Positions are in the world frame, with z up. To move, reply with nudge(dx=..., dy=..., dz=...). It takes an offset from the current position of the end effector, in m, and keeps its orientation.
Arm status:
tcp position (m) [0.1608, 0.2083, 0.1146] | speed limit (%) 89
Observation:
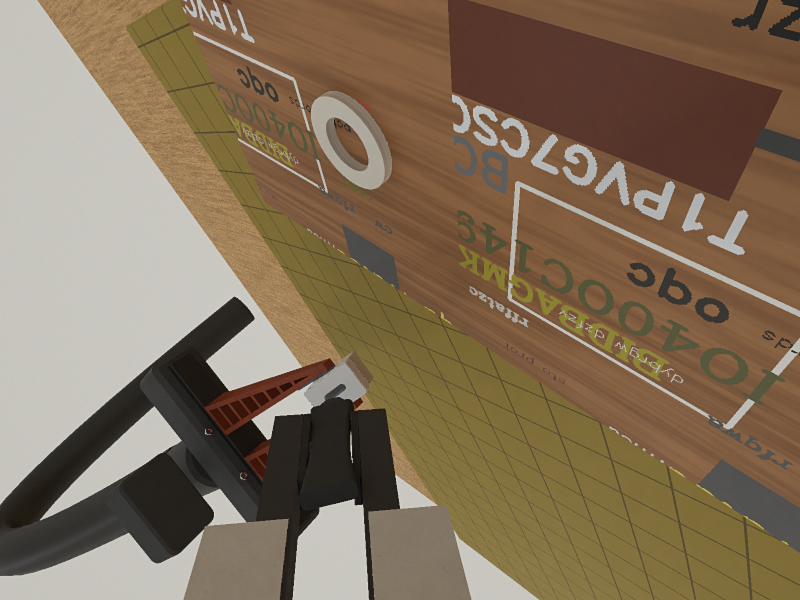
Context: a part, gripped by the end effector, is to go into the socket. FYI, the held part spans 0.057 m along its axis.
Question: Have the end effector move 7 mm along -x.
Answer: nudge(dx=-0.0070, dy=0.0000, dz=0.0000)

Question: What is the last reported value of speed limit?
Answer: 89%
